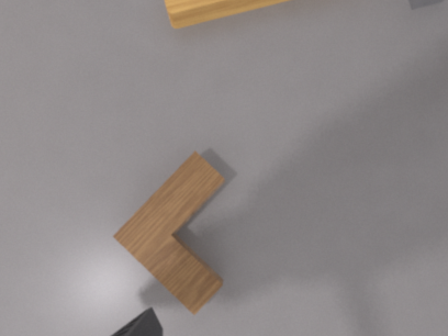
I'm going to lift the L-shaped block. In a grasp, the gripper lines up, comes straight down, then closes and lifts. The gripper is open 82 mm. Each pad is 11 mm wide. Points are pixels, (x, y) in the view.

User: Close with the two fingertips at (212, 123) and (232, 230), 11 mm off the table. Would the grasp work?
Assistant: No.
